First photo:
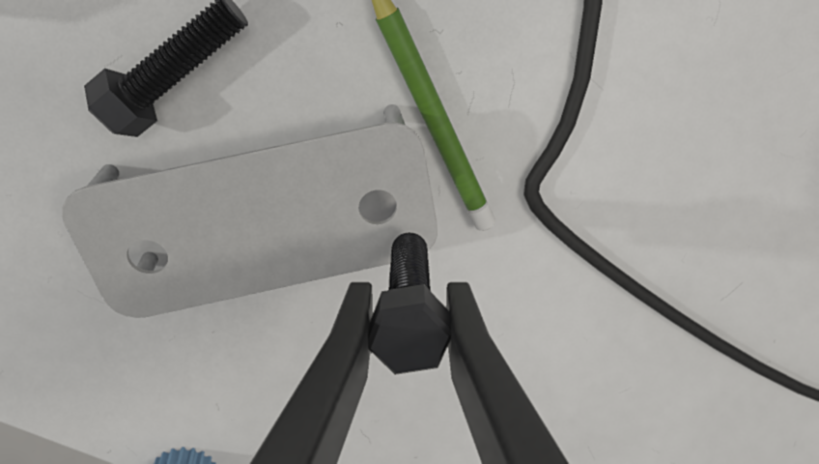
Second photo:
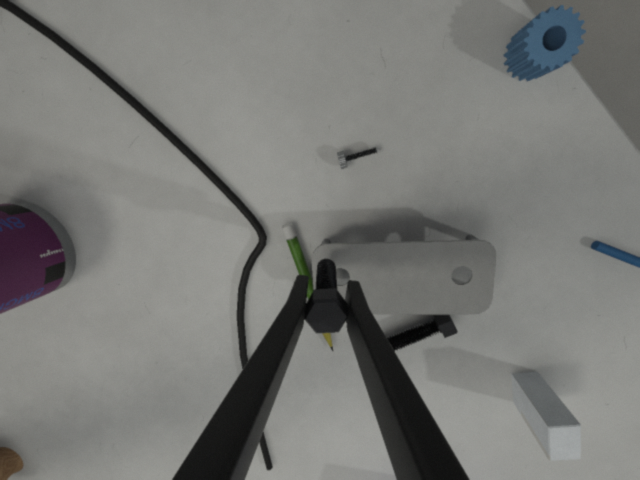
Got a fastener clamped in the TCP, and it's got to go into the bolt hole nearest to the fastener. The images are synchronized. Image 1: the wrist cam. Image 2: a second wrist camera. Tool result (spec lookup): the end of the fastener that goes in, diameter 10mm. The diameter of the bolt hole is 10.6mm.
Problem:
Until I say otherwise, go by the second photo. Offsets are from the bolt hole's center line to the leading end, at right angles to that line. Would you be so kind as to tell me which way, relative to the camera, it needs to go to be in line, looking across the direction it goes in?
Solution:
Away from the camera
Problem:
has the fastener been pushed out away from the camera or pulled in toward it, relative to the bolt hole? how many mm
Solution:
pulled in toward the camera, 7 mm
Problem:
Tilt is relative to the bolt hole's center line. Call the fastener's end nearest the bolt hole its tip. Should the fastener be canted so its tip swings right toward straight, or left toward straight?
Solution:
Right
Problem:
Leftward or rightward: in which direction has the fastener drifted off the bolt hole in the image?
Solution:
Leftward
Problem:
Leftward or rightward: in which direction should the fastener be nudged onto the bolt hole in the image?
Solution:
Rightward
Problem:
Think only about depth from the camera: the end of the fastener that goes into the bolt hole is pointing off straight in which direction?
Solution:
Toward the camera
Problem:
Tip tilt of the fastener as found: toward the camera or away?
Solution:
As found, the tip is tilted 5° toward the camera.
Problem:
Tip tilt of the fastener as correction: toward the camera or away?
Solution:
As correction, the tip should be tilted 5° away from the camera.
